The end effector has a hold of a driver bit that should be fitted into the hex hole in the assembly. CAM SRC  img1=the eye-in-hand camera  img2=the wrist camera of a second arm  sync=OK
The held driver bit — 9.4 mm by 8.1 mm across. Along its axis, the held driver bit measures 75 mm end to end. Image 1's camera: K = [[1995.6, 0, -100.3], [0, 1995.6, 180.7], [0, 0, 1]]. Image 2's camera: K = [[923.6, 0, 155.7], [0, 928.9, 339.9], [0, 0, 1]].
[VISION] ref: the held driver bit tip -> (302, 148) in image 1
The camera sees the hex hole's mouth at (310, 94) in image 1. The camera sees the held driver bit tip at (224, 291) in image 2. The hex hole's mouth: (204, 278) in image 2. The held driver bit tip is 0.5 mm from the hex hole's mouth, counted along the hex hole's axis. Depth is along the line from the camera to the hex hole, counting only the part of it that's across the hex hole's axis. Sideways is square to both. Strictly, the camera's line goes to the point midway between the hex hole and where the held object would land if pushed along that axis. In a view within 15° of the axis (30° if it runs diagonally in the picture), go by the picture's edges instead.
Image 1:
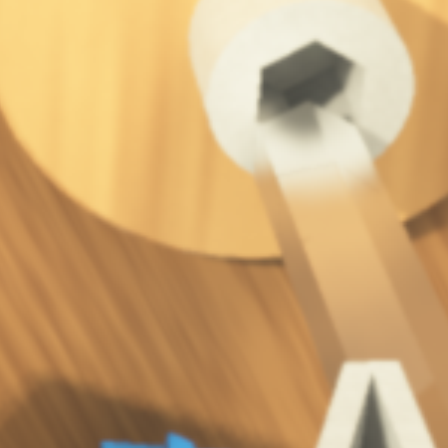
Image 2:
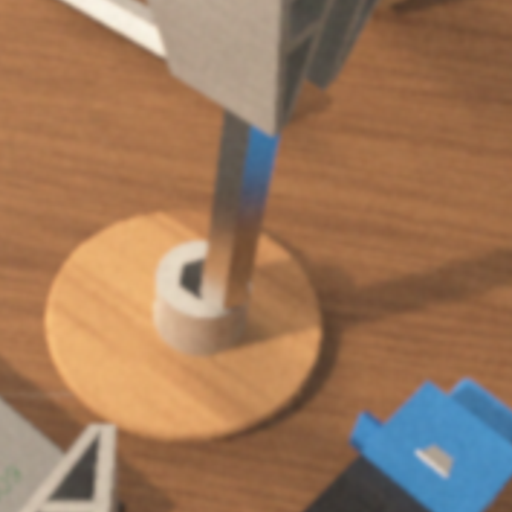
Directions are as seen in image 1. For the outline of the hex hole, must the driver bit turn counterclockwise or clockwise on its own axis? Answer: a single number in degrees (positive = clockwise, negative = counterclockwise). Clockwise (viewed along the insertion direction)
0
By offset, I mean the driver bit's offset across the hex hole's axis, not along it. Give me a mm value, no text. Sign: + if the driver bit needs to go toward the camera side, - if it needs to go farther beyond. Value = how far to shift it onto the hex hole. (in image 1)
4.2
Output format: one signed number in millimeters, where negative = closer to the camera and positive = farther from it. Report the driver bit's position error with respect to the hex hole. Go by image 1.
4.2
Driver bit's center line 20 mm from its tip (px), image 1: (353, 270)
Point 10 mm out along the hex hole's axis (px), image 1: (333, 149)
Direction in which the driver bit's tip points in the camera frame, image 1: [-0.01, -0.47, 0.88]
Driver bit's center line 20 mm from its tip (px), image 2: (237, 213)
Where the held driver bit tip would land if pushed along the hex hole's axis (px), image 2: (224, 292)
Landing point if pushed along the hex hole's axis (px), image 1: (301, 145)
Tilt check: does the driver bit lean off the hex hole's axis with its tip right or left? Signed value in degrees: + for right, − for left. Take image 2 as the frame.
-1
